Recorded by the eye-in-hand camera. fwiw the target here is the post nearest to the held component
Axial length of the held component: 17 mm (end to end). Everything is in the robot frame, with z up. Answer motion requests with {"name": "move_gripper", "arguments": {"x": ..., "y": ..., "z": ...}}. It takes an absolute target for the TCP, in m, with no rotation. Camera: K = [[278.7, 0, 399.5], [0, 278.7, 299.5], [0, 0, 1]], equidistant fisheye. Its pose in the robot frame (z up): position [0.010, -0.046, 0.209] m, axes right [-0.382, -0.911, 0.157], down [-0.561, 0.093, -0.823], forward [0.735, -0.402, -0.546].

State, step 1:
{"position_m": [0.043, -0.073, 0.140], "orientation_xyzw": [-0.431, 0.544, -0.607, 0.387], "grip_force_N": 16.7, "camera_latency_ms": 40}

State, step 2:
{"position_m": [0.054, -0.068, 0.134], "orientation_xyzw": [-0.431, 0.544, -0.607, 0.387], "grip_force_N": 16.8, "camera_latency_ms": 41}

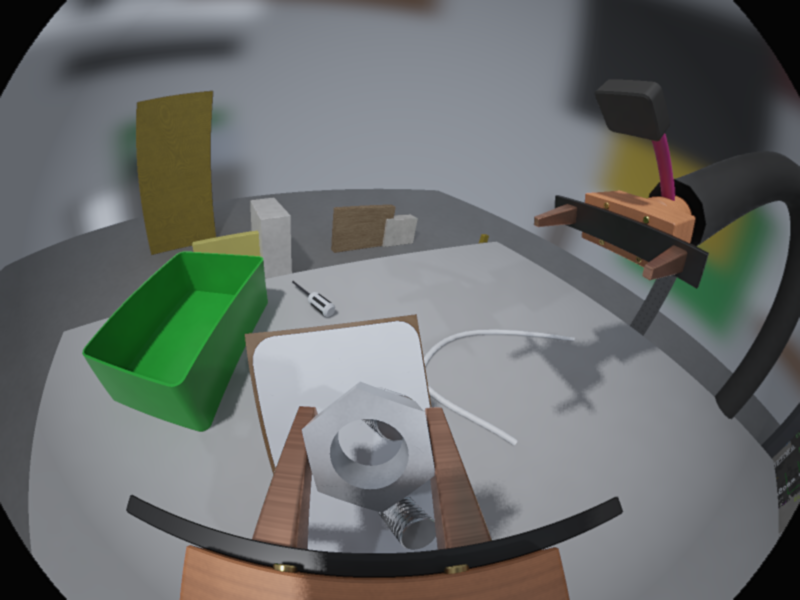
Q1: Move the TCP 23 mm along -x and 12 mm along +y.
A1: {"name": "move_gripper", "arguments": {"x": 0.031, "y": -0.056, "z": 0.134}}
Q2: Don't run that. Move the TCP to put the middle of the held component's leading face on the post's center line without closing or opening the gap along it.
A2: {"name": "move_gripper", "arguments": {"x": 0.053, "y": -0.084, "z": 0.133}}
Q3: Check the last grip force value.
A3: 16.8 N
